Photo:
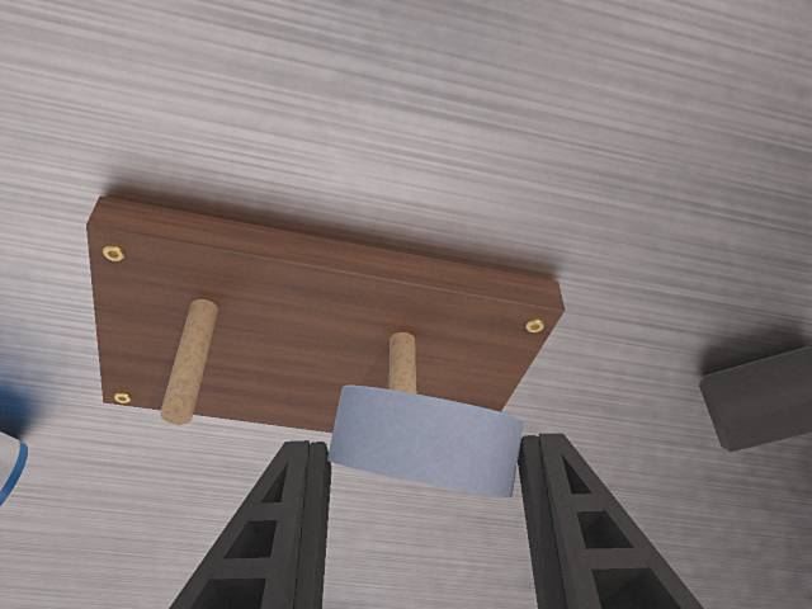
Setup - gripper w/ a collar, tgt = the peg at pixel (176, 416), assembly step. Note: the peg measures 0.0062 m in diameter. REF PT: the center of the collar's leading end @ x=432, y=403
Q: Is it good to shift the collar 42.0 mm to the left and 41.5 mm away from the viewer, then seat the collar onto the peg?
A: Not yet. Tilt the collar's rear end 5° to the right and 33° toward the viewer, pivoting on its leading end. Then make that move, and guide it straight on.

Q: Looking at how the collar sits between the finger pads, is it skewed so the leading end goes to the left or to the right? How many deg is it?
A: 13° right
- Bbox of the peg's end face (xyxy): [160, 407, 192, 424]
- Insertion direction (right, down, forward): [-0.01, -0.73, 0.69]
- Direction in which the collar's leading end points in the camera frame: [0.19, -0.96, 0.20]
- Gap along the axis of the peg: 20.3 mm
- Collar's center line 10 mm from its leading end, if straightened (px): x=435, y=464
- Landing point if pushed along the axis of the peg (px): x=427, y=302
